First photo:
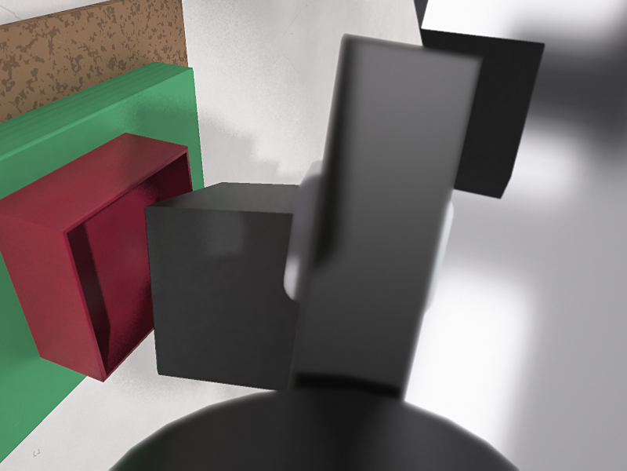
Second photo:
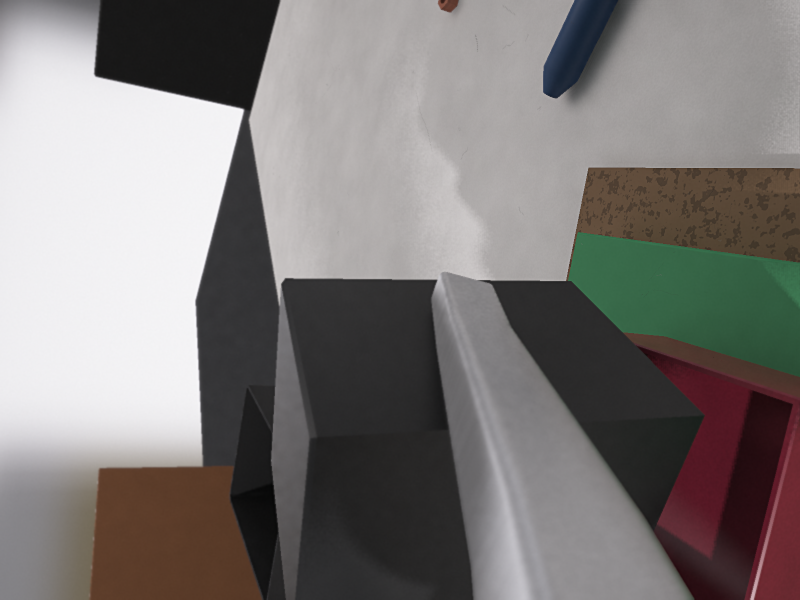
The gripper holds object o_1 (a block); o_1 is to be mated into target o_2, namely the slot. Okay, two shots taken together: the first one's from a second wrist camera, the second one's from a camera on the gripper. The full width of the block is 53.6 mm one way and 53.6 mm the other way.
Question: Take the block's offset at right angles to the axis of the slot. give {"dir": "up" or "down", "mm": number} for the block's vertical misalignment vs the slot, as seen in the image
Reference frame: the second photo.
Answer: {"dir": "up", "mm": 11}

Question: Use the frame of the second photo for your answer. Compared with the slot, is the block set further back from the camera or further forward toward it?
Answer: Further back

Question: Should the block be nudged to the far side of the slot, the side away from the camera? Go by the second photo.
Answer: No

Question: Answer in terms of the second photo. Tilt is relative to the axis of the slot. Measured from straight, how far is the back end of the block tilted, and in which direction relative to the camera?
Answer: 10.7°, away from the camera

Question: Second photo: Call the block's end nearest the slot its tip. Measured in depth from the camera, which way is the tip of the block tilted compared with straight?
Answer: Toward the camera

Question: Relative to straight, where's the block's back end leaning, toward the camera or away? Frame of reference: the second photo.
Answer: It's leaning away from the camera.

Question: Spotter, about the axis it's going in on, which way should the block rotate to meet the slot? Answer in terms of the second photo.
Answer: Counterclockwise

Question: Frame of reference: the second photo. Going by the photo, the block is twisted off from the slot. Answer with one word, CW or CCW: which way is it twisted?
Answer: CW

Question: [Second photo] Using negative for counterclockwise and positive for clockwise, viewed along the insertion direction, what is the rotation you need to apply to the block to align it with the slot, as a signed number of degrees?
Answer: -18.9°

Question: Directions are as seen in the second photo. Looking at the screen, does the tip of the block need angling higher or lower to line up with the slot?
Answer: Lower

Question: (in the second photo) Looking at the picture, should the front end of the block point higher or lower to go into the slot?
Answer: lower
